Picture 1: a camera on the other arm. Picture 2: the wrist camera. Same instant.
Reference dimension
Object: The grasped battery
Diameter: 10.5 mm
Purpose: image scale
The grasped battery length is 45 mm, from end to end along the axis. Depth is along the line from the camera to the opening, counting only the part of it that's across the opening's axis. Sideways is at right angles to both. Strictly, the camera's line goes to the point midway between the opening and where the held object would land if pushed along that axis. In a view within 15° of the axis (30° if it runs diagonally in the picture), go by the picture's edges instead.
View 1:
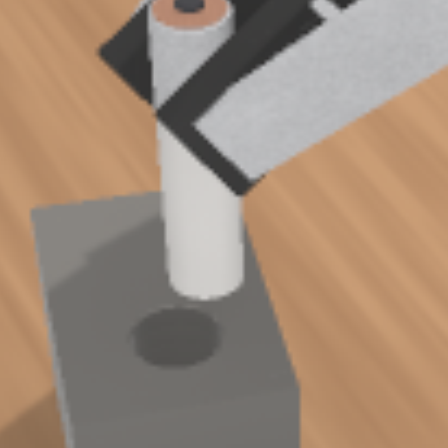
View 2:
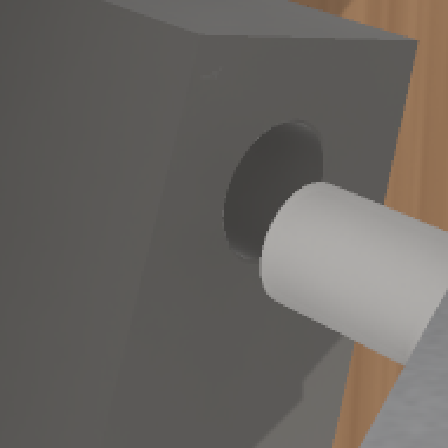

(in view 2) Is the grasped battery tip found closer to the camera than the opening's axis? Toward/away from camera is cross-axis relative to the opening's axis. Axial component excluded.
yes
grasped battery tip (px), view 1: x=206, y=277
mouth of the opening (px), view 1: x=176, y=335
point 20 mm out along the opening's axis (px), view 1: x=167, y=226
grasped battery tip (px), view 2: x=301, y=240
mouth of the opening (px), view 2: x=277, y=191
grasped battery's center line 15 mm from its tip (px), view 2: x=426, y=297
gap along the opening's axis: 8.8 mm
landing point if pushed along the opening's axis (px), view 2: x=236, y=210
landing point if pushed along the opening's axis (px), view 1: x=209, y=323
